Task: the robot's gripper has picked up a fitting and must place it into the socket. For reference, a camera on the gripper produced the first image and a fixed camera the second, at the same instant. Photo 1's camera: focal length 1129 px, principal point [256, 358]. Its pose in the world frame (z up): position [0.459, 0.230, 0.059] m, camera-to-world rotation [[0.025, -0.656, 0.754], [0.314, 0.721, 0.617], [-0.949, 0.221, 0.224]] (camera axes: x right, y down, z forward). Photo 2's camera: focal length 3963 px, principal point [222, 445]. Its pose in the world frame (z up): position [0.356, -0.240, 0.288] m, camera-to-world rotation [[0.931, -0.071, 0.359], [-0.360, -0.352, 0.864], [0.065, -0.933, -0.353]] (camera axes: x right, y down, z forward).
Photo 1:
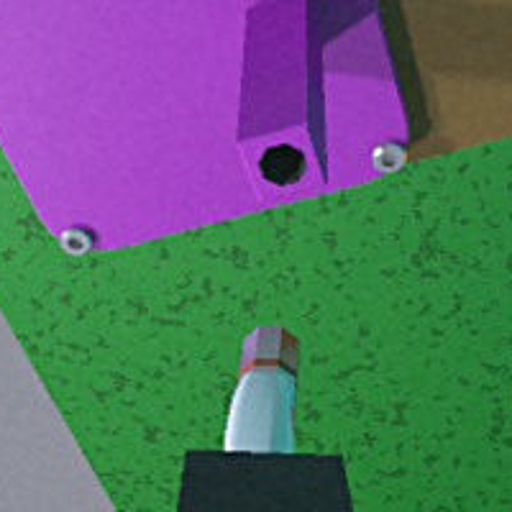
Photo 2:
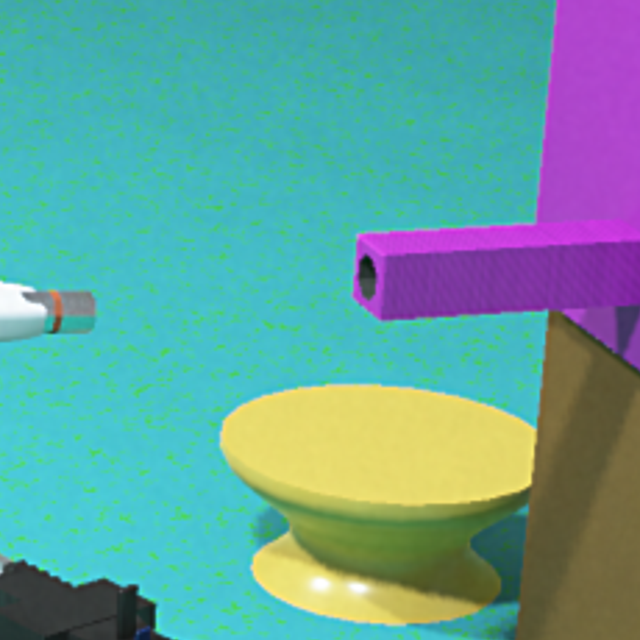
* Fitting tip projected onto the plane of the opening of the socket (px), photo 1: [277, 132]
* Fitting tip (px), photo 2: [89, 312]
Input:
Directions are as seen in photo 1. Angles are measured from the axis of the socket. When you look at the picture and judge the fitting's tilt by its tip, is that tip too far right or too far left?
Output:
The tip is too far right.
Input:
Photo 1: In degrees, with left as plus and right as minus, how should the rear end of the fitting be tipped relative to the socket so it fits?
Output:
-4°
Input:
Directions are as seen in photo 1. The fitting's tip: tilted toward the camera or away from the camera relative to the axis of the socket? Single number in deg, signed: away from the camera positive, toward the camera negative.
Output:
-1
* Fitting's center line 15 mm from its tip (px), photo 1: [262, 437]
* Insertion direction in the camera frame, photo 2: [0.93, -0.07, 0.36]
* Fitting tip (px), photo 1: [272, 346]
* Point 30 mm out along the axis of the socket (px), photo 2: [195, 287]
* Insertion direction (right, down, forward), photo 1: [0.03, -0.66, 0.75]
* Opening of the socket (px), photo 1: [282, 165]
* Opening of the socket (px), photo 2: [367, 277]
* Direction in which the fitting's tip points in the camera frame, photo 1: [0.09, -0.67, 0.74]
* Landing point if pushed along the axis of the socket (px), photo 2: [380, 294]
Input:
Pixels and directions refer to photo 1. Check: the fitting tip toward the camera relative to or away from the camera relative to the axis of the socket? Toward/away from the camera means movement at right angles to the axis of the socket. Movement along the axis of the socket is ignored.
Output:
Toward
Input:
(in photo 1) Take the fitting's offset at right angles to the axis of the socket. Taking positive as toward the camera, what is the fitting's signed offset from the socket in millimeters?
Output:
+6 mm
